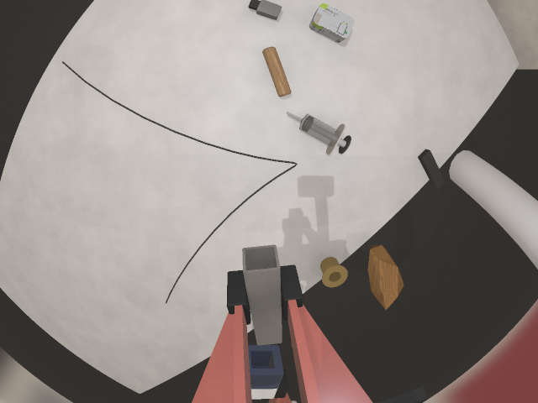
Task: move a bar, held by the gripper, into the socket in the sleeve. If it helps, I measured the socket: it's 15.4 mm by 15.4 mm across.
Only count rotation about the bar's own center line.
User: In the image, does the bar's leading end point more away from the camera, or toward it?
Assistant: Away
